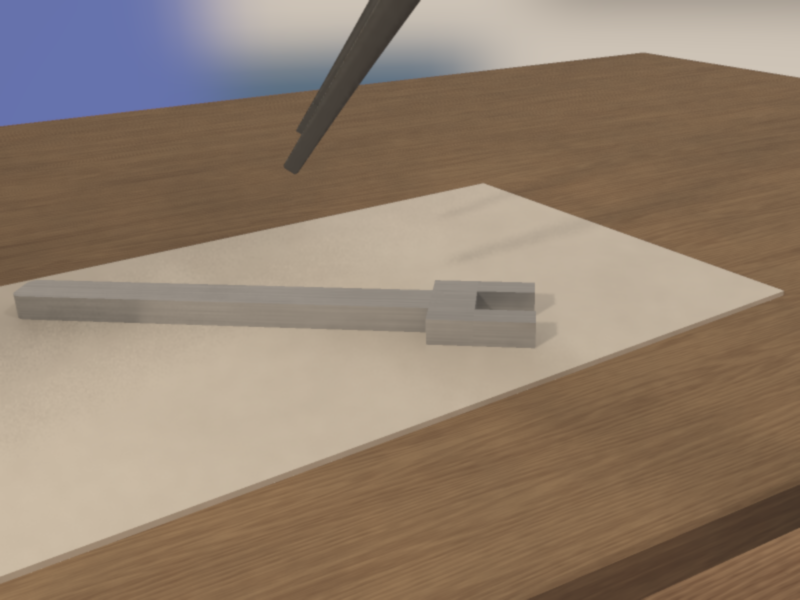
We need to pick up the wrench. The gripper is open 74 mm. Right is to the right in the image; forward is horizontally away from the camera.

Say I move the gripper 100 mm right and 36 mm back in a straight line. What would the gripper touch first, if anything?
Nothing
